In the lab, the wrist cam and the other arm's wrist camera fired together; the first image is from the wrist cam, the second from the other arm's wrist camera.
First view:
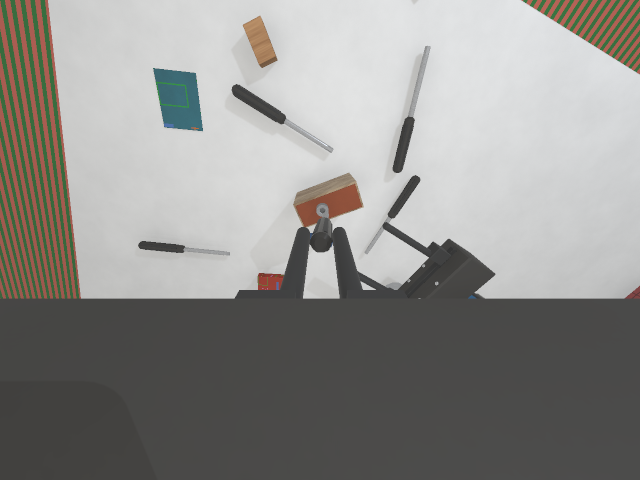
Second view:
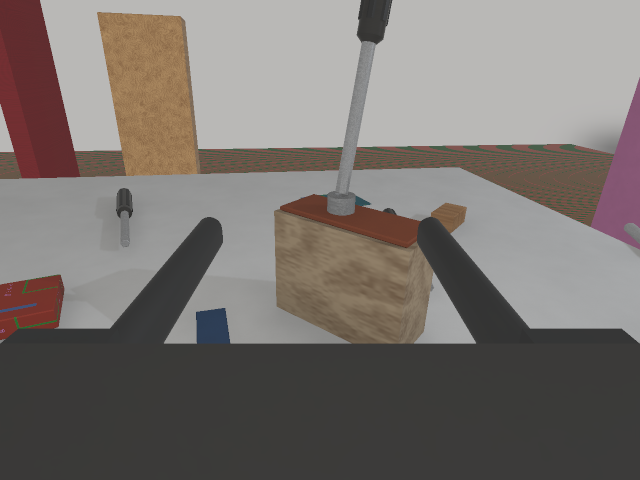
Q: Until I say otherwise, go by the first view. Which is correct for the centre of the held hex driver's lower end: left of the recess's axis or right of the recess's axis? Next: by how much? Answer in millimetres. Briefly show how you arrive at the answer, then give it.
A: Tip at x=326, y=214, recess at x=322, y=210
Gap along the axis ≈ 2.7 mm
Pushed straight in, it lands at x=326, y=213
Its miss has a component of 3.2 px right
Scale that way ≈ 0.75 px/mm
Offset = 3.2 / 0.75 = 4.3 mm
Final answer: Right, 4.3 mm
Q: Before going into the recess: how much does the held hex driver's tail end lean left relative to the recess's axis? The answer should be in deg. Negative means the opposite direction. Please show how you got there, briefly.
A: Tip at x=326, y=214
50 mm back along its center line: x=325, y=219
If it were straight, that would be at x=328, y=228
The difference has a component of 1.9 px left
At about 0.9 px/mm, that's 1.9 / 0.9 = 2.1 mm
Its tail end leans asin(2.1 / 50) = 2° that way, so its tip points right
Final answer: 2
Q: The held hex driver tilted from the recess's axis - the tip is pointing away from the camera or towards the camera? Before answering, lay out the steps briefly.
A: If it were straight, the held hex driver would be seen about 19° from end-on
It's seen about 7° from end-on
Its tail end leans 19 - 7 = 12° towards the camera, so its tip points away from the camera
Final answer: Away
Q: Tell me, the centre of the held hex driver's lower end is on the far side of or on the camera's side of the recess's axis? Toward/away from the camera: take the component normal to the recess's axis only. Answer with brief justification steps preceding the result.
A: The first view: tip at x=326, y=214, recess at x=322, y=210
The second view: tip at x=341, y=193, recess at x=341, y=194
Let g be the gap along the axis, d the offset away from the first view's camera, and s the offset to the right in the first view
s ≈ 4.3 mm
In the first view it looks 4.6 mm out along the axis: 0.31 g + 0.95 d - 0.02 s = 4.6
In the second view it looks 0.8 mm out along the axis: 0.96 g - 0.2 d - 0.22 s = 0.8
Solving: g = 2.7 mm, d = 4.1 mm
Final answer: Far side
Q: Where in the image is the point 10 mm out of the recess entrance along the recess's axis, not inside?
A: x=322, y=213
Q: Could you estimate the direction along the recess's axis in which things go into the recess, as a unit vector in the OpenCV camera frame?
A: [-0.02, -0.43, 0.90]
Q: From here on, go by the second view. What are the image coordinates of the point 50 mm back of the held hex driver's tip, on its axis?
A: x=358, y=101
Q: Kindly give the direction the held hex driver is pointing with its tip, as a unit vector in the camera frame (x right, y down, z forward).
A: [-0.17, 0.96, 0.24]
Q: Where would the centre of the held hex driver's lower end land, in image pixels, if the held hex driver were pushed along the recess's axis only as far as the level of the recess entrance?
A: x=341, y=197
